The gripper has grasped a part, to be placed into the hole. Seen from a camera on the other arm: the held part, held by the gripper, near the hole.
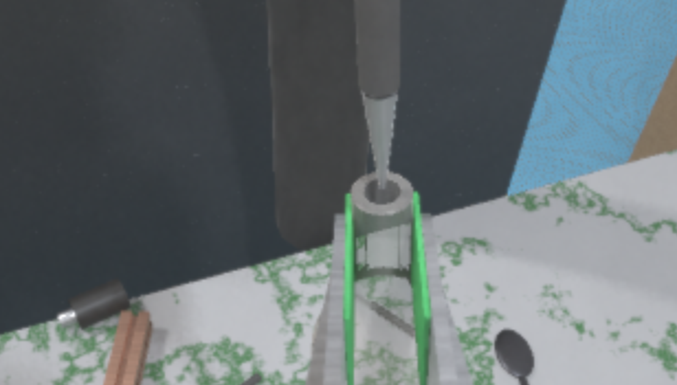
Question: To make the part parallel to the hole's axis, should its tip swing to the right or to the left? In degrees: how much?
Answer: 1° left
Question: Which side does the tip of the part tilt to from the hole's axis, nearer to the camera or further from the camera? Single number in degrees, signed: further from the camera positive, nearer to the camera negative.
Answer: 0
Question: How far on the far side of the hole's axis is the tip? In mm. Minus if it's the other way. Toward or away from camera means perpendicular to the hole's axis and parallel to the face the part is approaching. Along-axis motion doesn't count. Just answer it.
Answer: 0.4
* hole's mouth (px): (381, 191)
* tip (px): (382, 187)
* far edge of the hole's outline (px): (381, 178)
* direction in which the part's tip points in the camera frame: [0.07, 0.72, 0.69]
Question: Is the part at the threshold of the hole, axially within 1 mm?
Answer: yes
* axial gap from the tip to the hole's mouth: 0.6 mm
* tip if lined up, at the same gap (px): (381, 188)
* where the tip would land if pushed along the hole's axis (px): (382, 189)
